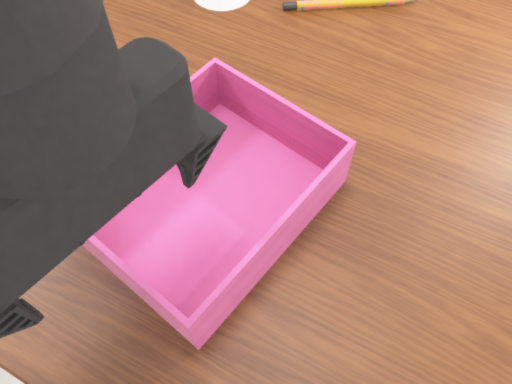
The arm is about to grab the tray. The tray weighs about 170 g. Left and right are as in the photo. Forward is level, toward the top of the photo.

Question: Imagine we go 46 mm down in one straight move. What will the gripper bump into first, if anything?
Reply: Nothing
